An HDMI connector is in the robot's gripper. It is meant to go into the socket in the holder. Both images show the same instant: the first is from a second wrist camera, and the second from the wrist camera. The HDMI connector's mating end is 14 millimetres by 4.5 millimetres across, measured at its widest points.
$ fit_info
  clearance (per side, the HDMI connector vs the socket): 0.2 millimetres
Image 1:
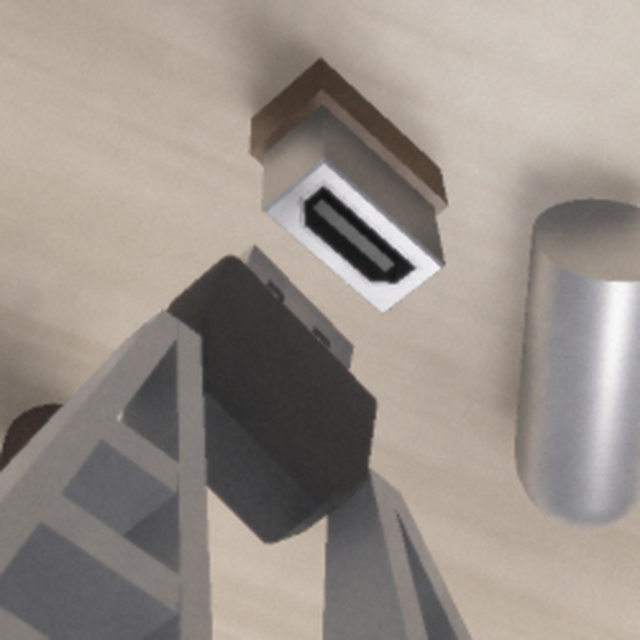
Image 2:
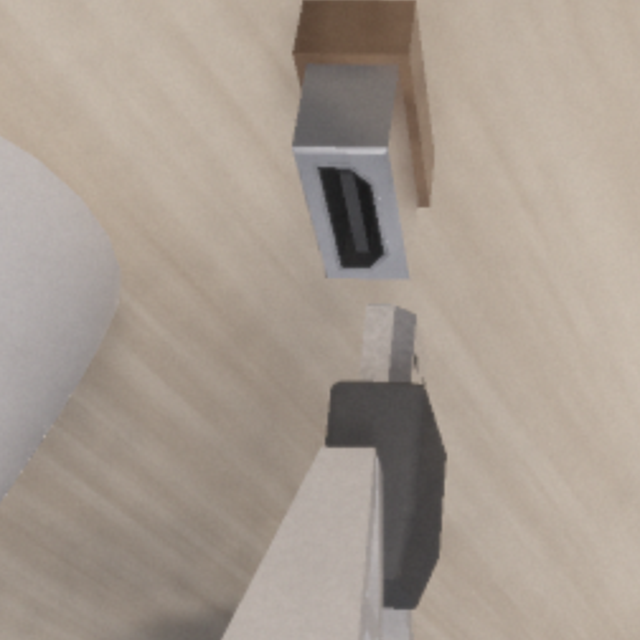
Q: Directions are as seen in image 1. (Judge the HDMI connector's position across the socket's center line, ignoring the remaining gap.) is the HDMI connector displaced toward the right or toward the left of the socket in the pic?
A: toward the left
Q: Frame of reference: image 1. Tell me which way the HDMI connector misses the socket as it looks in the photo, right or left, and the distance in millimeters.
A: Left, 6.9 millimeters
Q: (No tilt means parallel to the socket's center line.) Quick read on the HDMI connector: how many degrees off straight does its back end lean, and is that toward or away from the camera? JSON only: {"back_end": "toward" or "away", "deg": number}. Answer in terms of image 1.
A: {"back_end": "toward", "deg": 11}
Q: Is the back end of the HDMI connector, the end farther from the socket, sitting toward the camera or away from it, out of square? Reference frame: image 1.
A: Toward the camera
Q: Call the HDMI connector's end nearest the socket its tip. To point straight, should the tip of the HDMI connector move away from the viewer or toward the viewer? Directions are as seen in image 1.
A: toward
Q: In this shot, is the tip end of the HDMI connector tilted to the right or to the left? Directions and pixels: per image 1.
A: It's tilted to the right.
